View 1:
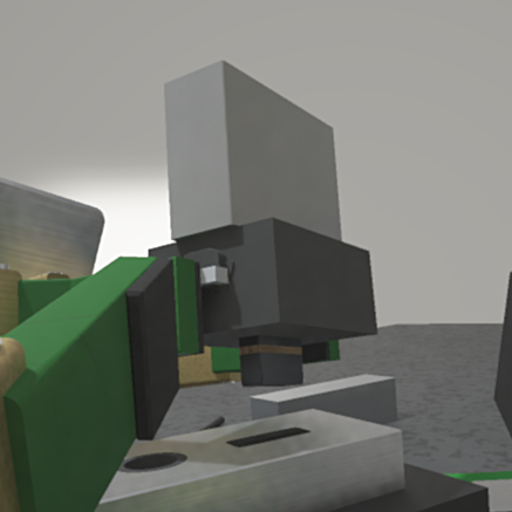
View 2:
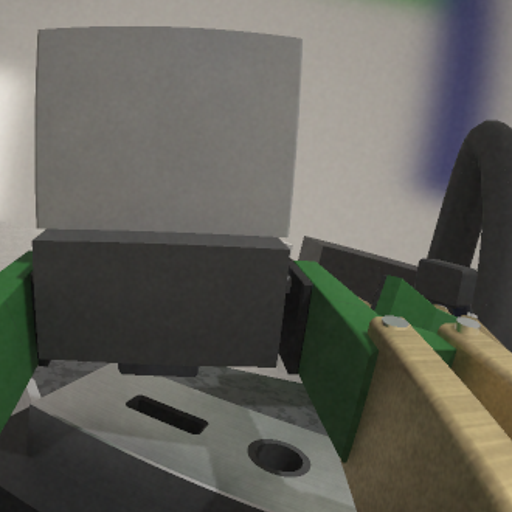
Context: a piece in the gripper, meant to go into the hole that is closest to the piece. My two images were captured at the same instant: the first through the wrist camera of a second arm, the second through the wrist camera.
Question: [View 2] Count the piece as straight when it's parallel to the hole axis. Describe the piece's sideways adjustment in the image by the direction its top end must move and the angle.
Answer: Right, 9°
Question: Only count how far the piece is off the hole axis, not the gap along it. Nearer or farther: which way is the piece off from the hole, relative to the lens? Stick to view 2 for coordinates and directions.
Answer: Nearer
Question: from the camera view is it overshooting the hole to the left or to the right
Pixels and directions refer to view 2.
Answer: to the left
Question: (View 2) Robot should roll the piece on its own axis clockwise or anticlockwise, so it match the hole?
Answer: clockwise
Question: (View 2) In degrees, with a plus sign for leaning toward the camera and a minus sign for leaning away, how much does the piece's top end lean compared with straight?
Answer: +7°
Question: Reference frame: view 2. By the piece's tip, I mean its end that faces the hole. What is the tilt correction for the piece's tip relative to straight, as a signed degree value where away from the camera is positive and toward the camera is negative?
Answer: -7°
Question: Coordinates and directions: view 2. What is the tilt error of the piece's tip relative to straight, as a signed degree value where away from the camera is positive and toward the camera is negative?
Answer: +7°
